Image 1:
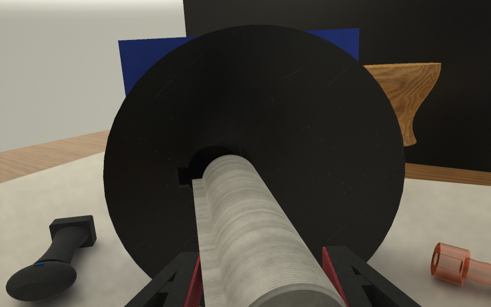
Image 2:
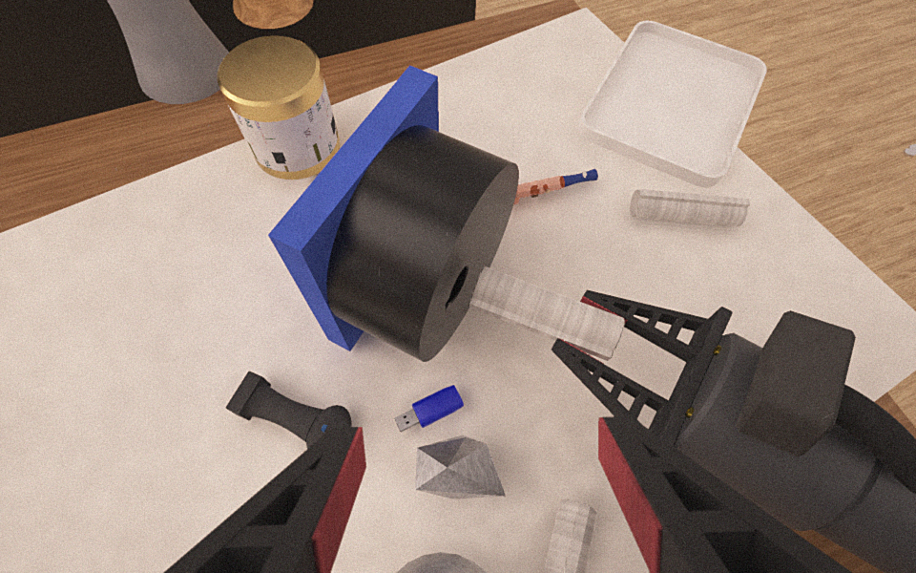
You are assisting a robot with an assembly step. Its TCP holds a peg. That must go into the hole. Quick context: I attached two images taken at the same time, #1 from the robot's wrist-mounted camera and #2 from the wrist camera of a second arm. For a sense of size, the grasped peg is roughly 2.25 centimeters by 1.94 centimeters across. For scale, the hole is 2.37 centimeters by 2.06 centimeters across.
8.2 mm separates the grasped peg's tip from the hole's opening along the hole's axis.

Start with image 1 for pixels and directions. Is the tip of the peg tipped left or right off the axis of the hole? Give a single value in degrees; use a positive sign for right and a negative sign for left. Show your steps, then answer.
Tip at (229, 181)
50 mm back along its center line: (260, 258)
If it were straight, that would be at (237, 256)
The difference has a component of 23.3 px right
At about 4.66 px/mm, that's 23.3 / 4.66 = 5.0 mm
Its tail end leans asin(5.0 / 50) = 6° that way, so its tip points left
=> -6
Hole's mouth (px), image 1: (214, 174)
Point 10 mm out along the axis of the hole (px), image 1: (214, 183)
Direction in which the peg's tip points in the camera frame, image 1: [-0.18, -0.26, 0.95]
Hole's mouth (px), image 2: (458, 284)
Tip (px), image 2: (477, 283)
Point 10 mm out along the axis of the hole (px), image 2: (476, 293)
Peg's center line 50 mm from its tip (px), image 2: (571, 319)
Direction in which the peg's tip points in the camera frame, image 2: [-0.93, -0.35, 0.14]
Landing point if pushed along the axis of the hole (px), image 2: (463, 277)
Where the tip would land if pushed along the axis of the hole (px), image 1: (228, 174)

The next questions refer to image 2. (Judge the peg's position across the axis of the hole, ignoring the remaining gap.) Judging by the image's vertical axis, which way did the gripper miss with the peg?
Up

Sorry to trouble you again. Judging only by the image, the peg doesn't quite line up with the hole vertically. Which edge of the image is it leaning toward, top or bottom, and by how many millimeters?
Top, 4.6 mm
